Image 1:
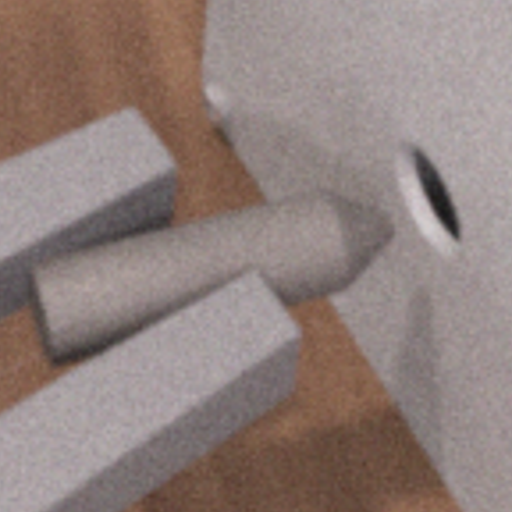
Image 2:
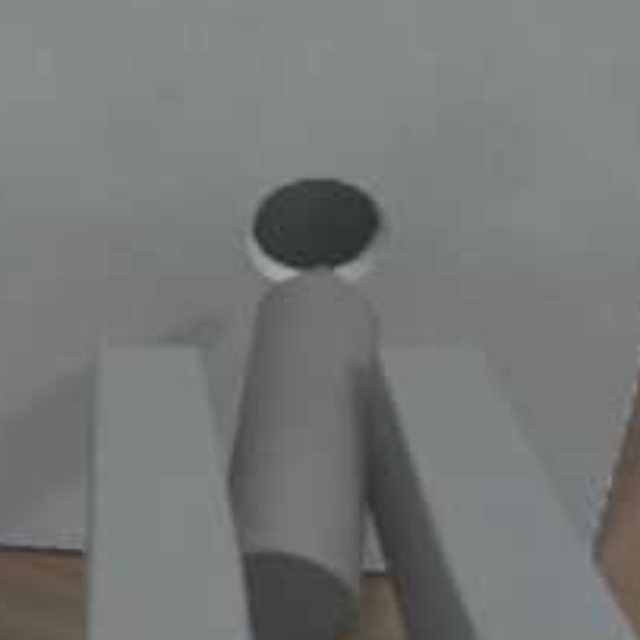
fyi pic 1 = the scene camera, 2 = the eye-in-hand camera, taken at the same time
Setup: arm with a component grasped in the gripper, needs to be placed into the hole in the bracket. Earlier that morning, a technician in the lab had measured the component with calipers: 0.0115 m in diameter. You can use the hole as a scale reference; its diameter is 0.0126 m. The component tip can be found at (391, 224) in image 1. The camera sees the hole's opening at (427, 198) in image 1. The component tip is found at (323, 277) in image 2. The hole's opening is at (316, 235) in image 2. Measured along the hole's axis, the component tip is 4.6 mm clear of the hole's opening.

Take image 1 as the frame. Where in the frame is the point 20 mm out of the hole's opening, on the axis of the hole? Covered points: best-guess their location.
(268, 270)
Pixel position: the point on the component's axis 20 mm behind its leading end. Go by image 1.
(217, 269)
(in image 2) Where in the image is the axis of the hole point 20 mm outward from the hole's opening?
(340, 374)
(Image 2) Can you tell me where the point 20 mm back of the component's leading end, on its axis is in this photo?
(305, 420)
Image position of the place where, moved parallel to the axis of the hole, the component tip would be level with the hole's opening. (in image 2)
(318, 248)
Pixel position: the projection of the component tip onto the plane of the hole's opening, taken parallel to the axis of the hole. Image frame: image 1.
(427, 208)
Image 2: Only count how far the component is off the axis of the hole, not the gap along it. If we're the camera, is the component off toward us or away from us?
away from us
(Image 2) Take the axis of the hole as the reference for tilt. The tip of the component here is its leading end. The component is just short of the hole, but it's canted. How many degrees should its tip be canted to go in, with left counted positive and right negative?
+10°
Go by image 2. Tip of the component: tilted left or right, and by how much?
Right by 10°
